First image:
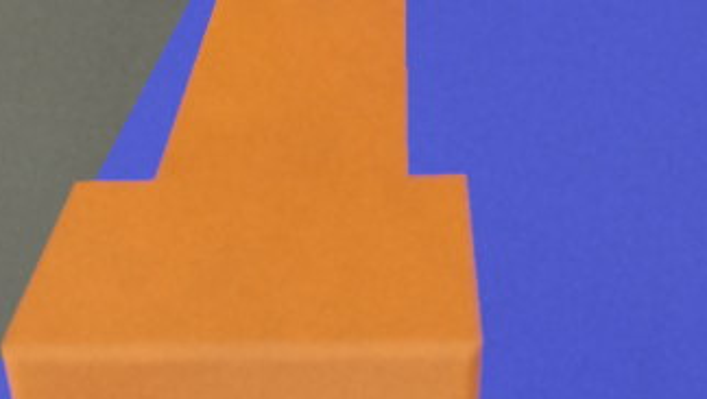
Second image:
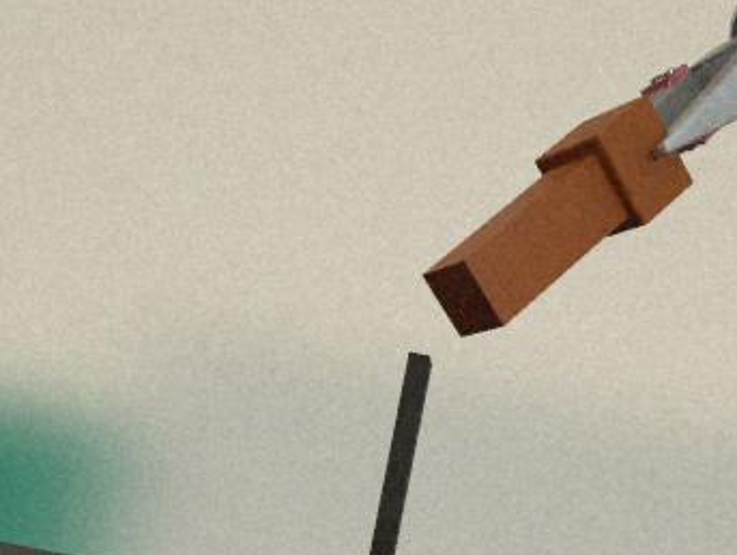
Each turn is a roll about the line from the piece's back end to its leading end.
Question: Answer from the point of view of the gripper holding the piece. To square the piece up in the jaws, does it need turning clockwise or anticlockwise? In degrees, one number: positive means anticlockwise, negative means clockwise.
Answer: -3

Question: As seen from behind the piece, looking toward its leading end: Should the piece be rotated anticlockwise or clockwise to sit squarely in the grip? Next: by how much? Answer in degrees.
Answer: clockwise, 3°

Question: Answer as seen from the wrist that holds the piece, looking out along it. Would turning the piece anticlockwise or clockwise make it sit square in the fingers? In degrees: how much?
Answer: clockwise, 3°

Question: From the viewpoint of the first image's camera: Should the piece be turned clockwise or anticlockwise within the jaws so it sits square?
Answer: clockwise

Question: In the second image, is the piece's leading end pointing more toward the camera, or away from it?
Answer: toward
